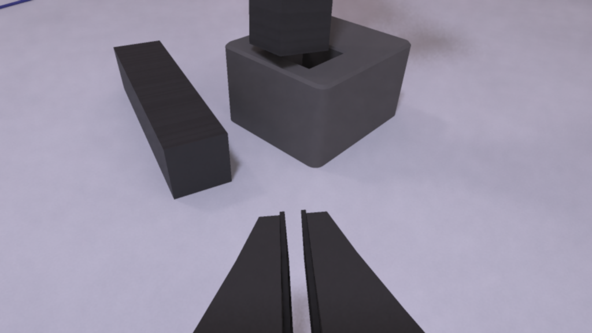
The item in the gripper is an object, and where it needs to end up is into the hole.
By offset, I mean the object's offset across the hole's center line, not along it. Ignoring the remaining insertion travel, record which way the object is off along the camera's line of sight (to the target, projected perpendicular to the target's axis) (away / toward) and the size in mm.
Toward, 6 mm
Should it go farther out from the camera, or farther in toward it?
Farther out from the camera, 6 mm.
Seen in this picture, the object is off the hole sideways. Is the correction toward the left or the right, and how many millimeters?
Toward the right, 8 mm
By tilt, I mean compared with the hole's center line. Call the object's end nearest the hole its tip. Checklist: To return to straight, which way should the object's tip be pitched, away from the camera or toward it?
The tip should be pitched 9° away from the camera.
